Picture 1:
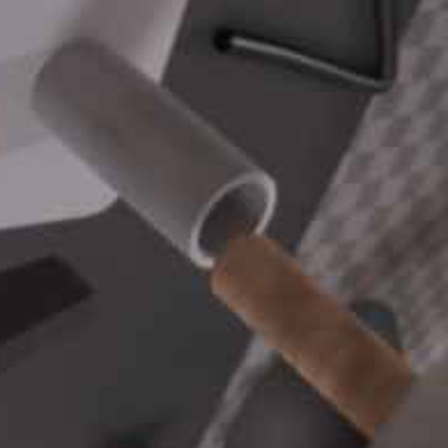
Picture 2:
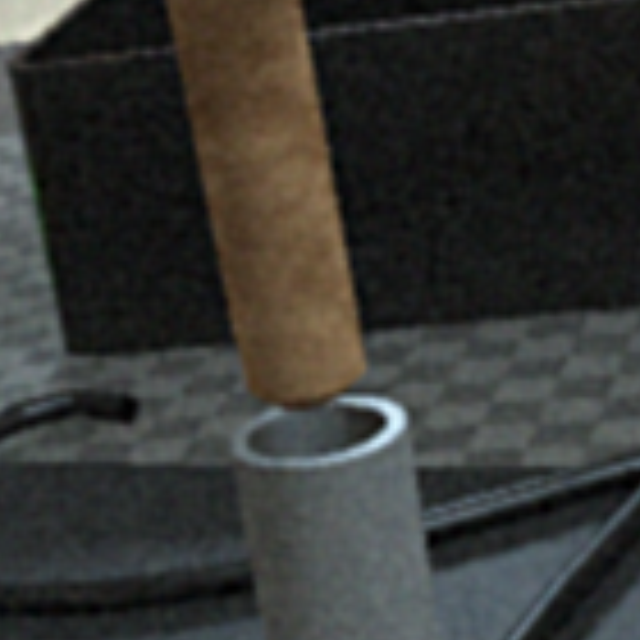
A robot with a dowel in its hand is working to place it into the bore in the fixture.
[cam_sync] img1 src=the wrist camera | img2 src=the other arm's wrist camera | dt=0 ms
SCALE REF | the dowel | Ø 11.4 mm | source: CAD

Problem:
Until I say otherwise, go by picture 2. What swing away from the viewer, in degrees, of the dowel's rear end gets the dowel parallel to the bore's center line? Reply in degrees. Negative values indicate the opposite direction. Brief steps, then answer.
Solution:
Tip at (309, 394)
30 mm back along its center line: (250, 91)
If it were straight, that would be at (257, 86)
The difference has a component of 3.3 px toward the viewer
At about 2.48 px/mm, that's 3.3 / 2.48 = 1.3 mm
Its rear end leans asin(1.3 / 30) = 2° that way, so its tip points away from the viewer
Answer: 2
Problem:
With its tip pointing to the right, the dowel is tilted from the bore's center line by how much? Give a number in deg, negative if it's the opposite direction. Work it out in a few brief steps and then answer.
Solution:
Tip at (309, 394)
30 mm back along its center line: (250, 91)
If it were straight, that would be at (257, 86)
The difference has a component of 6.9 px to the left
At about 11.13 px/mm, that's 6.9 / 11.13 = 0.6 mm
Its rear end leans asin(0.6 / 30) = 1° that way, so its tip points to the right
Answer: 1
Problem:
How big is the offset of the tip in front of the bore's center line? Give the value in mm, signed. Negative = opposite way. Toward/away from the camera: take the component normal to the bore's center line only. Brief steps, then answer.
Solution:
Picture 2: tip at (309, 394), bore at (317, 430)
Picture 1: tip at (233, 257), bore at (233, 220)
Let g be the gap along the axis, d the offset away from picture 2's camera, and s the offset to the right in picture 2
s ≈ -0.2 mm
In picture 2 it looks 3.5 mm out along the axis: 0.93 g + 0.36 d = 3.5
In picture 1 it looks 4.2 mm across the axis (down is positive): -0.8 d + 0.6 s = 4.2
Solving: g = 5.9 mm, d = -5.4 mm
Answer: 5.4
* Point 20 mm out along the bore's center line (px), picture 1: (325, 299)
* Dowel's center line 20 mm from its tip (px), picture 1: (322, 339)
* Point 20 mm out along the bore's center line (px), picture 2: (285, 236)
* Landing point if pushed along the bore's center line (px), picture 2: (318, 451)
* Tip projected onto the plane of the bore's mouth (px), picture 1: (206, 234)
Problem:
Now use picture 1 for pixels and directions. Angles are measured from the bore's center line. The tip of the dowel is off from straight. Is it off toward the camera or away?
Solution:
away
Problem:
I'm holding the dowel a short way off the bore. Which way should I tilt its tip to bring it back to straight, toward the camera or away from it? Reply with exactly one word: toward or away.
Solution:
toward
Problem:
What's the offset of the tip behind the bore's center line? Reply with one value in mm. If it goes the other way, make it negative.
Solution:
-3.4
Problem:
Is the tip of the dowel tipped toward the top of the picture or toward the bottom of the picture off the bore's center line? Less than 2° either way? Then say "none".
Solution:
none
